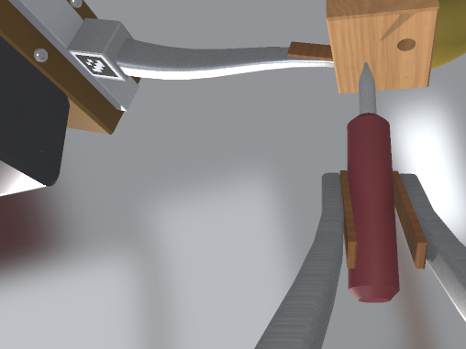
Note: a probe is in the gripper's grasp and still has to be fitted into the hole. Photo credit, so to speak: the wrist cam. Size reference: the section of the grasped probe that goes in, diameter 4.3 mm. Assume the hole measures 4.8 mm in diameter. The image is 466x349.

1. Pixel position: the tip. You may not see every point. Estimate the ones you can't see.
[366, 62]
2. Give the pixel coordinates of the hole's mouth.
[406, 44]
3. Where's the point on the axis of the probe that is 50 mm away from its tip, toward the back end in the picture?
[372, 248]
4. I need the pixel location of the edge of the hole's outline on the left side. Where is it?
[397, 46]
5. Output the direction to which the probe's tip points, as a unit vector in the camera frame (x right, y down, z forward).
[0.02, -0.89, 0.46]
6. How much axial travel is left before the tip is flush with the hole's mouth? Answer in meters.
0.0025 m
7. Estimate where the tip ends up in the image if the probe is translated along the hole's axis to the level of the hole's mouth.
[365, 55]
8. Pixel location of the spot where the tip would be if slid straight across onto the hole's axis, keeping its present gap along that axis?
[407, 52]
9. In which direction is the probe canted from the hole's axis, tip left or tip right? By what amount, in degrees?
right, 1°
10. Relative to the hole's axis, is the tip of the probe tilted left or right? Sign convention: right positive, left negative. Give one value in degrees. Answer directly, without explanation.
1
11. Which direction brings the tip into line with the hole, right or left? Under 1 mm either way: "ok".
right
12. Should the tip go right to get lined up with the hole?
yes
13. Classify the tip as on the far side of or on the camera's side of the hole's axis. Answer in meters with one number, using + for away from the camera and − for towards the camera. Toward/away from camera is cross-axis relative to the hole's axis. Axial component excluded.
0.0022
